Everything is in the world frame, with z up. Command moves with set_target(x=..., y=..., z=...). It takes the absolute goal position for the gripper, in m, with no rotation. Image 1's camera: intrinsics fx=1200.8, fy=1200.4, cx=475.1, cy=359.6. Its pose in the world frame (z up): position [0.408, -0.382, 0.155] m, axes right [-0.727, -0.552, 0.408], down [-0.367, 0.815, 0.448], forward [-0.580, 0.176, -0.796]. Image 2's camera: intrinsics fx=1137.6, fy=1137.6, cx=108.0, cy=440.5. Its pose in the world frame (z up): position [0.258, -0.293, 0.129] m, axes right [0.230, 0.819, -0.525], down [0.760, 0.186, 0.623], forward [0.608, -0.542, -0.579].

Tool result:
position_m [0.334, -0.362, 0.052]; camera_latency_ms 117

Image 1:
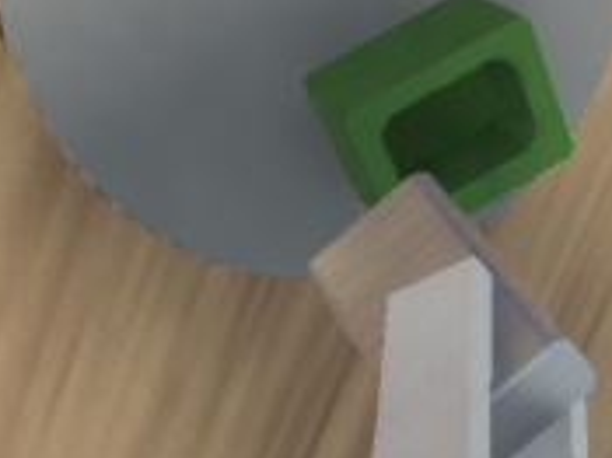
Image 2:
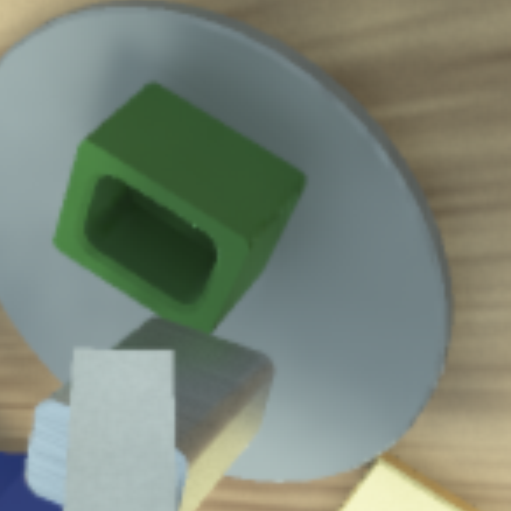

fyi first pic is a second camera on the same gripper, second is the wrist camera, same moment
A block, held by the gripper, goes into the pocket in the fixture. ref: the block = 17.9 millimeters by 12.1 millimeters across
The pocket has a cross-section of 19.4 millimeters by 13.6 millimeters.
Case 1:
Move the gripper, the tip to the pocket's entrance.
set_target(x=0.325, y=-0.377, z=0.038)
